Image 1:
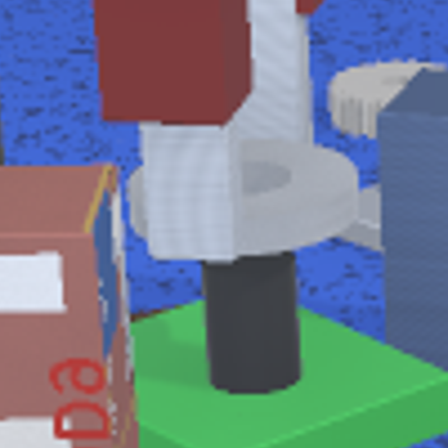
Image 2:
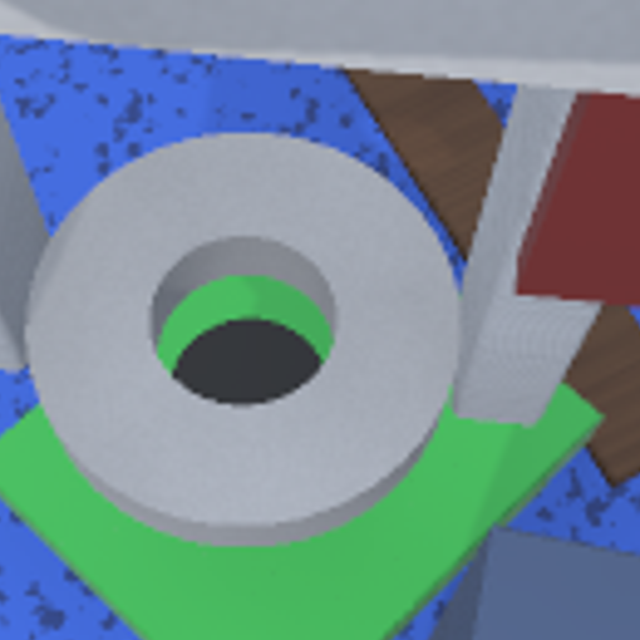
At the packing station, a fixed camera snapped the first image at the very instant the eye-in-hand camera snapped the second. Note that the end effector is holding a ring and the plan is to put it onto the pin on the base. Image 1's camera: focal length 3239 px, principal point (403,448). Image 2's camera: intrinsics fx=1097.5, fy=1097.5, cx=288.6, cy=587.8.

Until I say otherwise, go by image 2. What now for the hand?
It's lined up and straight, so push it straight on.
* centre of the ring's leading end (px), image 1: (244,214)
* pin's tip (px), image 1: (247,257)
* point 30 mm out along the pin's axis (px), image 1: (239,124)
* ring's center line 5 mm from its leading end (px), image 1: (243,192)
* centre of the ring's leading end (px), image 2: (246,353)
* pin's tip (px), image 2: (249,389)
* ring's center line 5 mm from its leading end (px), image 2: (244,332)
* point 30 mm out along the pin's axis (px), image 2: (238,260)
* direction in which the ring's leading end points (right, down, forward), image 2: [0.00, 0.26, 0.97]
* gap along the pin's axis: 9.8 mm
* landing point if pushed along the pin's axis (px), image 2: (249,389)
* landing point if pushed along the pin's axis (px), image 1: (247,257)
